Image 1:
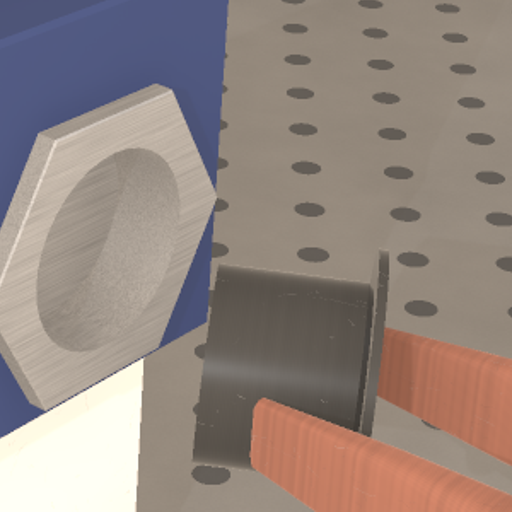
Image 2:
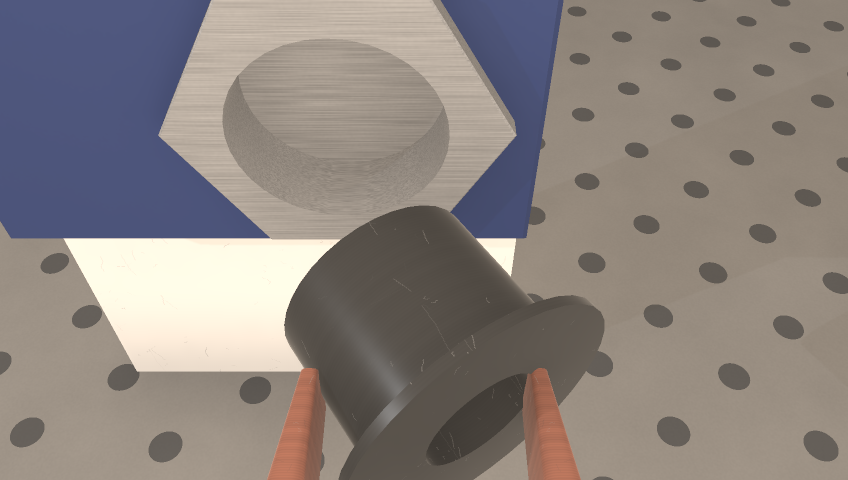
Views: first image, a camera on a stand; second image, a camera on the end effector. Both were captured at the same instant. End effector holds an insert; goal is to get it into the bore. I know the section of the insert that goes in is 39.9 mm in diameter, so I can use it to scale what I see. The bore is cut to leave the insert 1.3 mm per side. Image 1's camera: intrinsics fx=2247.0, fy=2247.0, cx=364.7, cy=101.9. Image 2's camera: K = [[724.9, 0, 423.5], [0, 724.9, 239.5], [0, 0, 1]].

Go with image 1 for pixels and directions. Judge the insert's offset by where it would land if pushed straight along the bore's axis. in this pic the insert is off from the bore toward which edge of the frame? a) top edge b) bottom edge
b
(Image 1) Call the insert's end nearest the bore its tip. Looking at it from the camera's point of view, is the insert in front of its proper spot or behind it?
behind
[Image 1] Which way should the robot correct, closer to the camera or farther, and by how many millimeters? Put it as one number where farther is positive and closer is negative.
-18.3 mm
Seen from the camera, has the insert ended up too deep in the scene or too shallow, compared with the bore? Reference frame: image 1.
Too deep
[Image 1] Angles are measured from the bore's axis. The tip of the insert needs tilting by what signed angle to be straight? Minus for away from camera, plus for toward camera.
-30°
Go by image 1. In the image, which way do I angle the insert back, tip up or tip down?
Tip up
